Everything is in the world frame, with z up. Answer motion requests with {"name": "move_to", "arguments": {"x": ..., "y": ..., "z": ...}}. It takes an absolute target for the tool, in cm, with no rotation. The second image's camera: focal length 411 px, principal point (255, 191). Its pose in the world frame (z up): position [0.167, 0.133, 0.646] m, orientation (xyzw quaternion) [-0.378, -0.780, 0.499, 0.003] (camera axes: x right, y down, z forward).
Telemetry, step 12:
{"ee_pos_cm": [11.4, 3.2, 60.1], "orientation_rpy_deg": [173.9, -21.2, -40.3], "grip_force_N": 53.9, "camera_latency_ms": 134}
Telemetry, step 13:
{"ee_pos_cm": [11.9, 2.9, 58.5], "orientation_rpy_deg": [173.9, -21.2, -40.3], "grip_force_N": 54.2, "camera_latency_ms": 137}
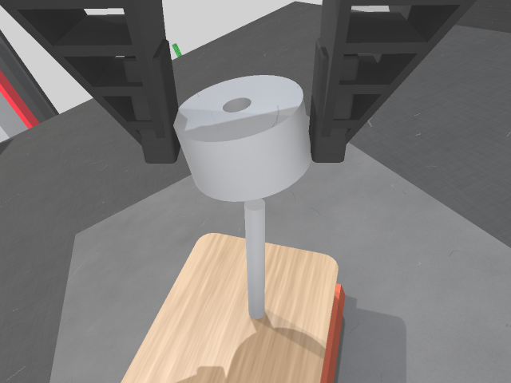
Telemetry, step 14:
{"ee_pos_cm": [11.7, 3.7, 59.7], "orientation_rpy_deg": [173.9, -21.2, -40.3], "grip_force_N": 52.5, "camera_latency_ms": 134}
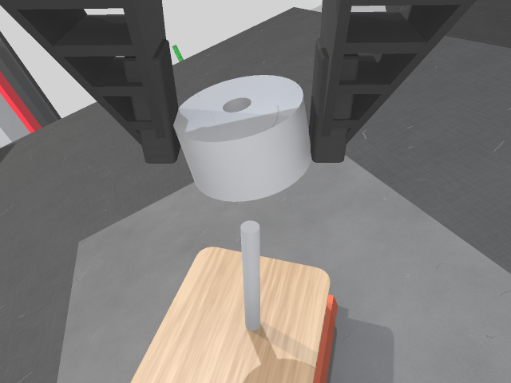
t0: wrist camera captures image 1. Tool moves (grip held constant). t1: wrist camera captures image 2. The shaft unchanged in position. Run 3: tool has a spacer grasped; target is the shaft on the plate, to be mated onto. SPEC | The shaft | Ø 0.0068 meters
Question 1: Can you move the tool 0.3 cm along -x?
{"name": "move_to", "arguments": {"x": 11.4, "y": 3.7, "z": 59.7}}
